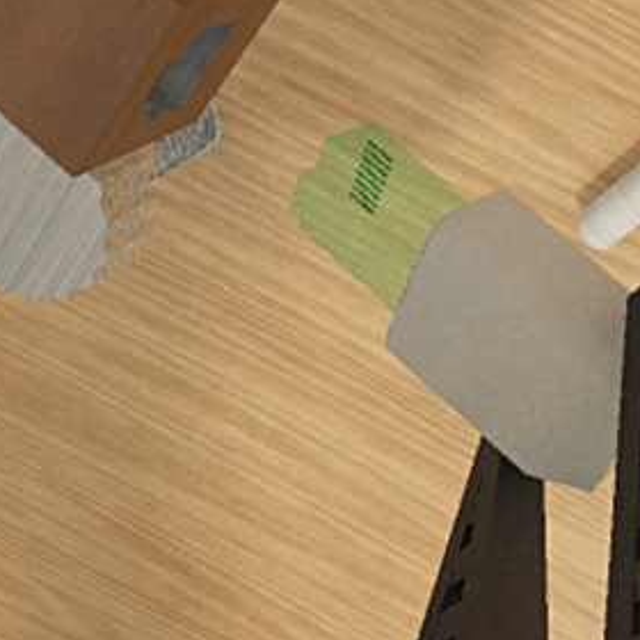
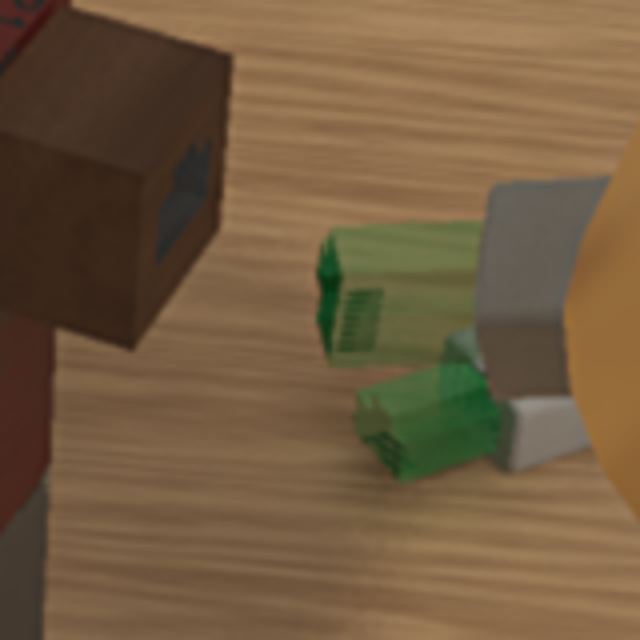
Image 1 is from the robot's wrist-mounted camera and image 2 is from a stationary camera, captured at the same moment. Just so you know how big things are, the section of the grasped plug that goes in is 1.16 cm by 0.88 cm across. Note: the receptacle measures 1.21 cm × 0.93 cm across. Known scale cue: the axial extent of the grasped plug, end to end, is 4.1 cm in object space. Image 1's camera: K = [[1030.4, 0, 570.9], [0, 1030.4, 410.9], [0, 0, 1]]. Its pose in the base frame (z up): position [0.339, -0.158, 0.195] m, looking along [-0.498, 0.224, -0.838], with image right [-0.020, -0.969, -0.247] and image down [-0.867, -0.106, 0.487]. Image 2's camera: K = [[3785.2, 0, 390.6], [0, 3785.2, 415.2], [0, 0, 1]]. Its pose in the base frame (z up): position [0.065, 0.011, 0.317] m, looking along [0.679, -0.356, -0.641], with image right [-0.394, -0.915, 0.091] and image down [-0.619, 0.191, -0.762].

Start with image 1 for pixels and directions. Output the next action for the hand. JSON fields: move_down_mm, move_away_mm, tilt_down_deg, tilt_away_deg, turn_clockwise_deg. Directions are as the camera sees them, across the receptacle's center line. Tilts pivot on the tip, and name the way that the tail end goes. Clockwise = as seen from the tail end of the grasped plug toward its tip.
{"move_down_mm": 2.6, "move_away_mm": -4.7, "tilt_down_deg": 3, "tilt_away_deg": 19, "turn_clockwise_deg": 12}
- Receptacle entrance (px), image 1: (188, 72)
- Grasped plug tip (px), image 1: (333, 173)
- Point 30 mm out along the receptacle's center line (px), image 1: (425, 297)
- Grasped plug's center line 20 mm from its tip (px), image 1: (479, 299)
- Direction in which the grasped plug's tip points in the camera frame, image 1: [-0.75, -0.65, 0.14]
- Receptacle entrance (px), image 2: (183, 202)
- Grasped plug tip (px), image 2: (329, 297)
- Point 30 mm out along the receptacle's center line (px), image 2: (491, 296)
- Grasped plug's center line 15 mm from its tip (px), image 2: (490, 290)
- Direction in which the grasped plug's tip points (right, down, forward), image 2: [-0.98, 0.03, 0.21]
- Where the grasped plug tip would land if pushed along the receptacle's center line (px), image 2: (179, 250)
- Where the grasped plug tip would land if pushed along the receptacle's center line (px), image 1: (218, 63)

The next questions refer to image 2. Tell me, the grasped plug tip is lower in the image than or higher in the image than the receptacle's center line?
Lower

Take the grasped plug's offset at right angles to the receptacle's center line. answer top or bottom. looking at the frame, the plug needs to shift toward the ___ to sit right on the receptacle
top
